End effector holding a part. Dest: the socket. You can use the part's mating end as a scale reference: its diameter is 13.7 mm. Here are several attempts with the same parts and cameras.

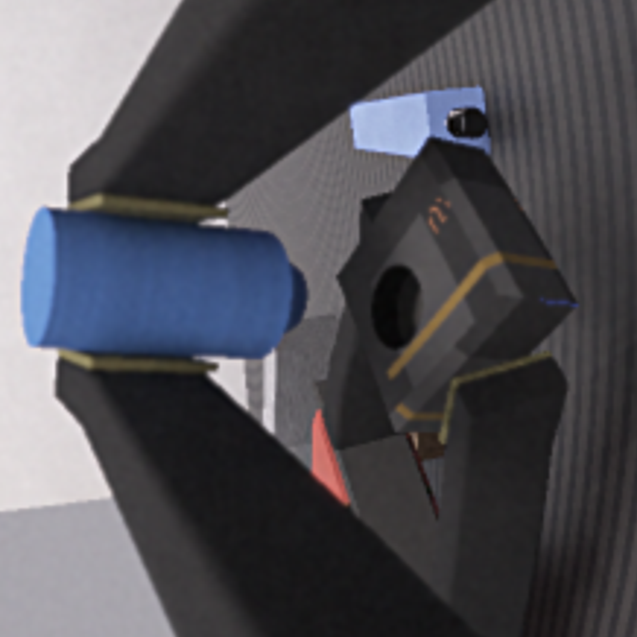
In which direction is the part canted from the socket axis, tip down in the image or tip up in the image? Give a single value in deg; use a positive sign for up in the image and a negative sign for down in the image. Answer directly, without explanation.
0
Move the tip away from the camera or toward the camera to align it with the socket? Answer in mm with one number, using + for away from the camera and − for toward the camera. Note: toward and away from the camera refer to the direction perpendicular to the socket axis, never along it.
0.5
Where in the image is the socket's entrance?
(396, 306)

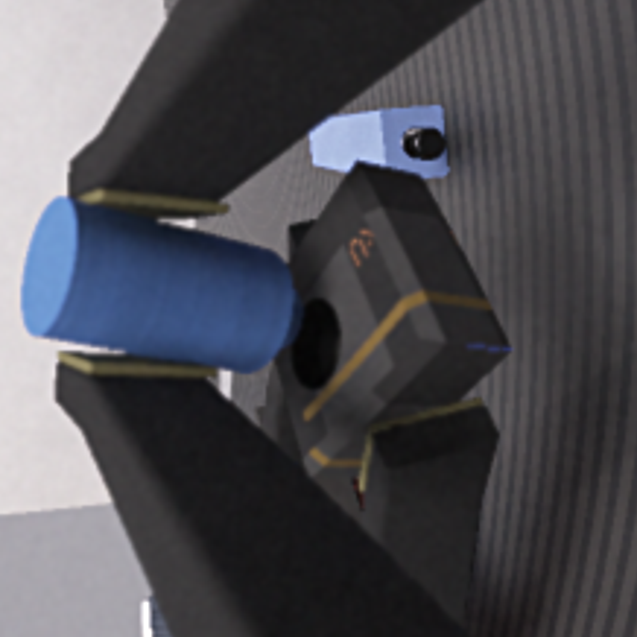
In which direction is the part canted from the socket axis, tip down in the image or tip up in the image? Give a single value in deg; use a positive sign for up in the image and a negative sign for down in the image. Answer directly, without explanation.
-5
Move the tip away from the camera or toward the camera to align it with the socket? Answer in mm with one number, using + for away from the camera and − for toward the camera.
-4.7
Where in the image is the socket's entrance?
(314, 343)

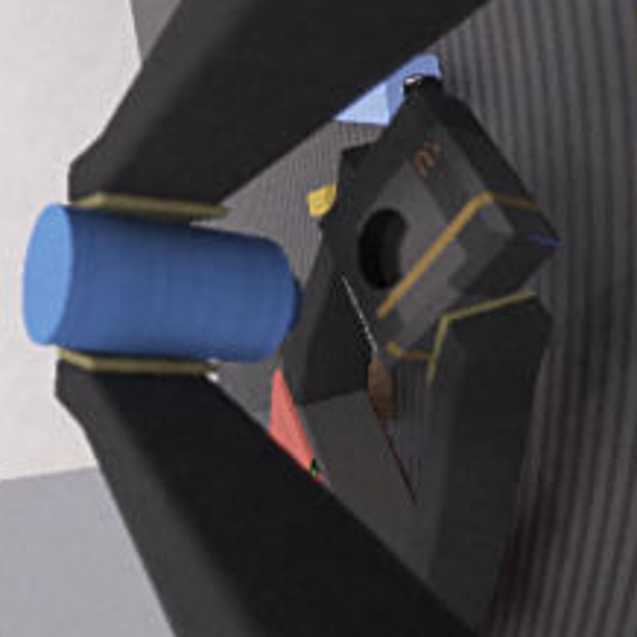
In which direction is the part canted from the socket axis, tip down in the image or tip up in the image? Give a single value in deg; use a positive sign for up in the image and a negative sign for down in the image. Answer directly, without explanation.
-3
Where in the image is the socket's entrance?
(383, 248)

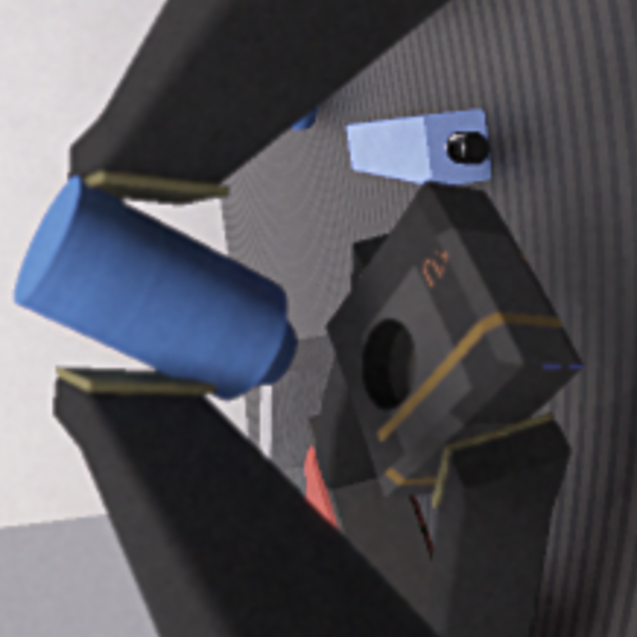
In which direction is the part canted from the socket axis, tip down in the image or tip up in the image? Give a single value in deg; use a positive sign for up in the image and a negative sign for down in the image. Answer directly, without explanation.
-21
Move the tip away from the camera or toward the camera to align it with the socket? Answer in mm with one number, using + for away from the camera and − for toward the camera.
-6.9
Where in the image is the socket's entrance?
(388, 364)

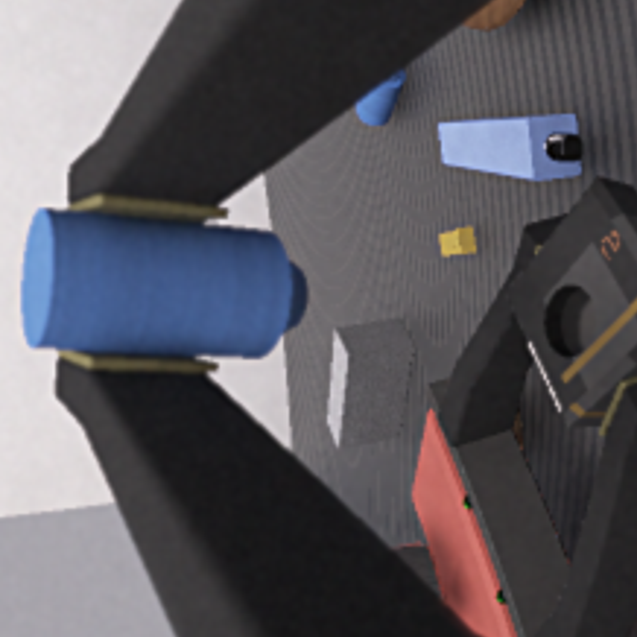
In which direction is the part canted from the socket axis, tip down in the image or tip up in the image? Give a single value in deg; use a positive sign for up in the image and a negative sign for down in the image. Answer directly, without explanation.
0
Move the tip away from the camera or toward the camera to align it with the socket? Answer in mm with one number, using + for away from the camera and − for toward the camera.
0.0
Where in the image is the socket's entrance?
(569, 321)

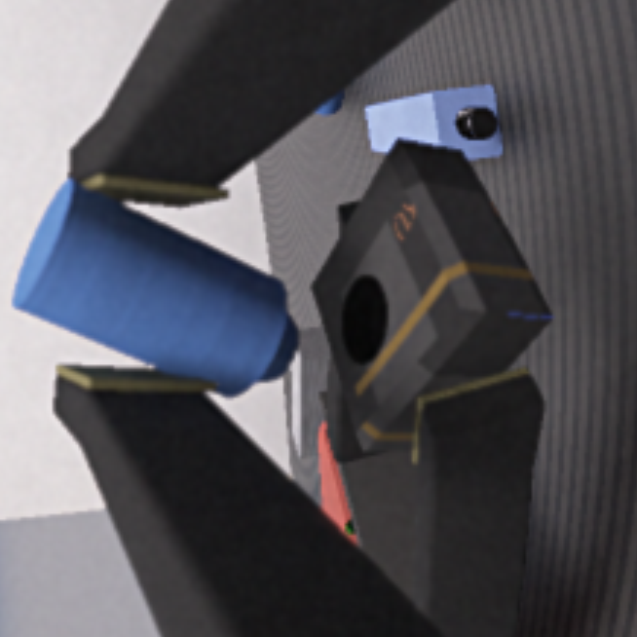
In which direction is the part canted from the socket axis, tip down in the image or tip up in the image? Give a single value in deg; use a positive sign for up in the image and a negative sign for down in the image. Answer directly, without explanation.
-19
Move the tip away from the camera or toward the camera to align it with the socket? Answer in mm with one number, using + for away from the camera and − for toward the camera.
-1.2
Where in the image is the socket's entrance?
(364, 319)

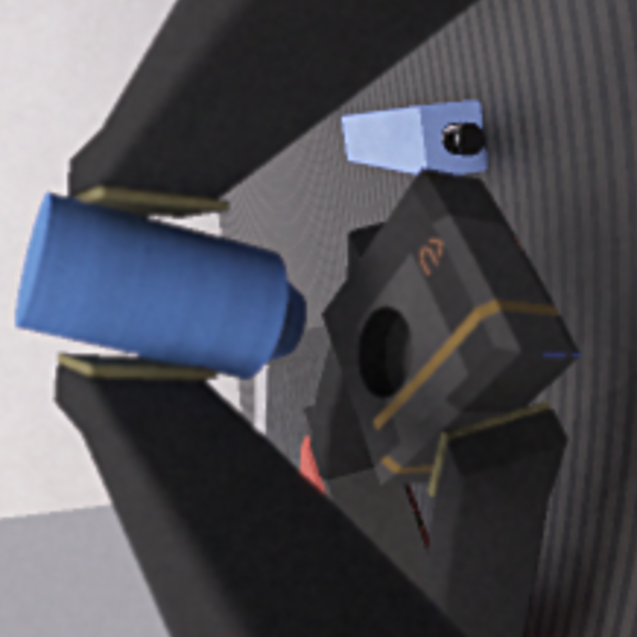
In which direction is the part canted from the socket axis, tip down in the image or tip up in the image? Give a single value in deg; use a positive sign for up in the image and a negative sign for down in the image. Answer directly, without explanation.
-10
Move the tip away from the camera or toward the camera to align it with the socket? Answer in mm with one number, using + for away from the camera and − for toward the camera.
-3.8
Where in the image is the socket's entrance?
(384, 352)
